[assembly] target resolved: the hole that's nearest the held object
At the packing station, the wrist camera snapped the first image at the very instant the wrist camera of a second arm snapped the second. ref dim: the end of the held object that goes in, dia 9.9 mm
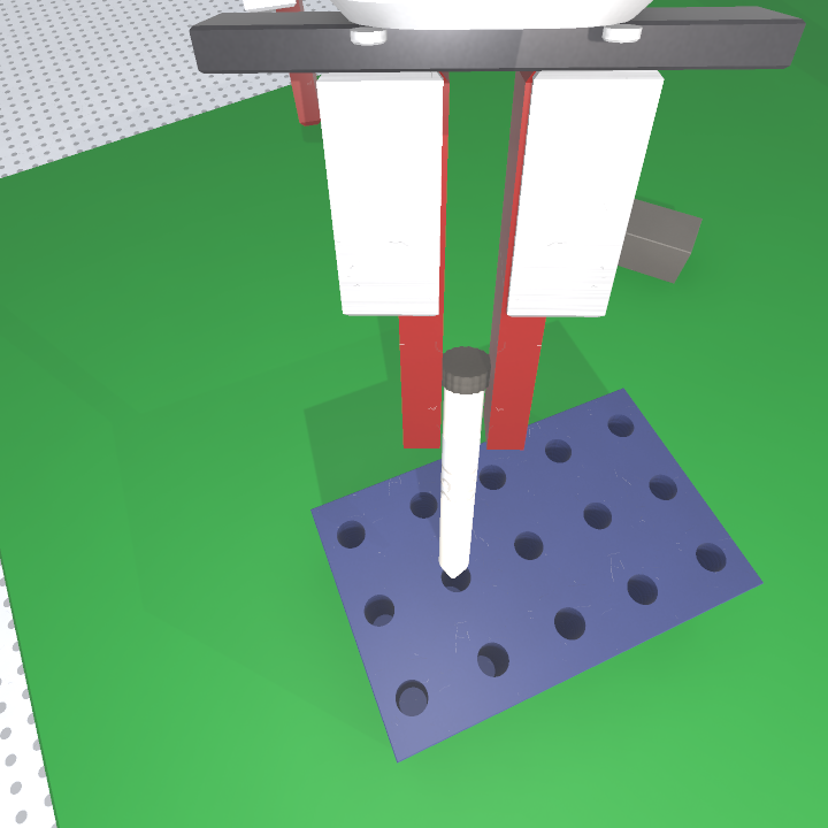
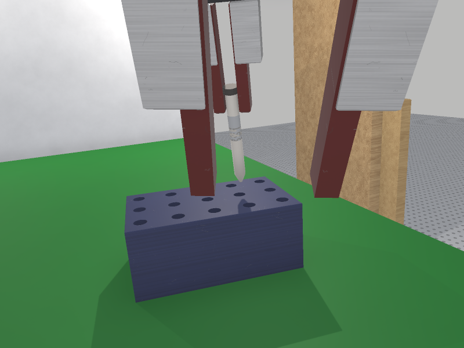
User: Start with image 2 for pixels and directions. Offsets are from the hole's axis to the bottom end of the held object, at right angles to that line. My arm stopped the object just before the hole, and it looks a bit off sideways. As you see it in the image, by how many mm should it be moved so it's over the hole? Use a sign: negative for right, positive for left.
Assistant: +2 mm

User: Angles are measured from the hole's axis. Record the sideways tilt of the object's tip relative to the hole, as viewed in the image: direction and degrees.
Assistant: Right, 2°

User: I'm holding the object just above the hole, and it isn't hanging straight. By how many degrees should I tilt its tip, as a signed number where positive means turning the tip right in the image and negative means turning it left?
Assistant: -2°

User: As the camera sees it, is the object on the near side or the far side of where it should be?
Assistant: the far side

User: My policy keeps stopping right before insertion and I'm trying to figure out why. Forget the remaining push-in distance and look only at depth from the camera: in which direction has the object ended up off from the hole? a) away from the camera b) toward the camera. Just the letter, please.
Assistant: a

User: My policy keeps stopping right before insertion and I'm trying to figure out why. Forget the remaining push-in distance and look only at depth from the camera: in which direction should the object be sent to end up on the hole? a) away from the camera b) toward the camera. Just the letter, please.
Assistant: b

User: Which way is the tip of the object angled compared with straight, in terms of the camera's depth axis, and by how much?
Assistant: Away from the camera, 19°
